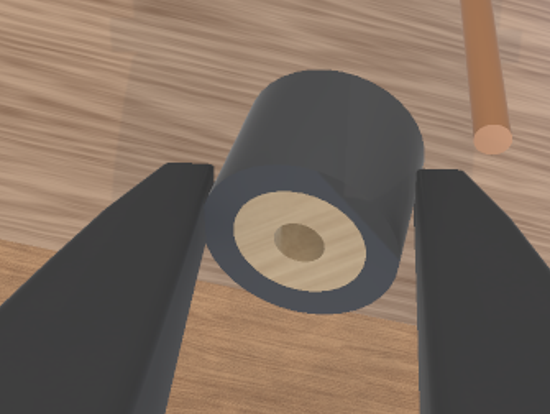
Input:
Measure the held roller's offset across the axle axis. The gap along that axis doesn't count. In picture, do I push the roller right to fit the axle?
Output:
Yes
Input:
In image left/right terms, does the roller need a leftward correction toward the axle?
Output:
No
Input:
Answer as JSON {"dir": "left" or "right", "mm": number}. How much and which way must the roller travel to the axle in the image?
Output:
{"dir": "right", "mm": 24.1}
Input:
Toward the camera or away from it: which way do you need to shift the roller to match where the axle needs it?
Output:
Away
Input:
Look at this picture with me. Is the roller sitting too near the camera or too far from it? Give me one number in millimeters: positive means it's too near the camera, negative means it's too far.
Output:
+6.4 mm
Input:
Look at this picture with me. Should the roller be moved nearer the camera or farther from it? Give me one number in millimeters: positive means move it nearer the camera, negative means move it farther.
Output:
-6.4 mm
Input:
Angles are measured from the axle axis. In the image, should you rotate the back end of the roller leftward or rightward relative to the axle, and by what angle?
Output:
Rightward, 11.2°
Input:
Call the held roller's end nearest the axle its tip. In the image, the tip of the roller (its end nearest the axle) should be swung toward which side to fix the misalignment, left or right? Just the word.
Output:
left
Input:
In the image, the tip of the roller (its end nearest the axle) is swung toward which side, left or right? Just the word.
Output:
right
